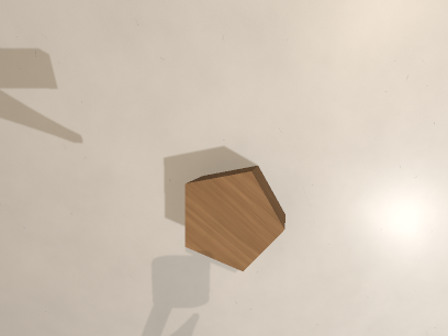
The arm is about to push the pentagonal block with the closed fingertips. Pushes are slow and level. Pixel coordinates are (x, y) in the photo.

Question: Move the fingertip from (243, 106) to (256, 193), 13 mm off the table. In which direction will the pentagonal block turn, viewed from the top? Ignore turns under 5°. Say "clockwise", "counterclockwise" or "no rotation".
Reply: clockwise
